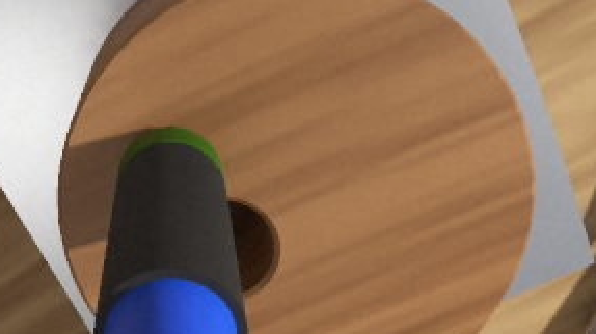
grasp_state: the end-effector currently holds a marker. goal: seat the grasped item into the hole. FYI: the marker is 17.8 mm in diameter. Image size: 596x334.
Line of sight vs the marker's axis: 17.6 degrees
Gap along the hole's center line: 1.0 mm
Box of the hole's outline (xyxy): [169, 202, 274, 299]
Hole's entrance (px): [222, 251]
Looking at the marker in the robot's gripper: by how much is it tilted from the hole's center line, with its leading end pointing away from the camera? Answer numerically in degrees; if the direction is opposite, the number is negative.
0.0
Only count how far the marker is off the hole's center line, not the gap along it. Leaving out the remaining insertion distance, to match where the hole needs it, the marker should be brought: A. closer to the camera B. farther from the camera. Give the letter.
B
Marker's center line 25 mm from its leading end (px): [170, 225]
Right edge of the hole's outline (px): [274, 248]
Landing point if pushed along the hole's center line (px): [170, 173]
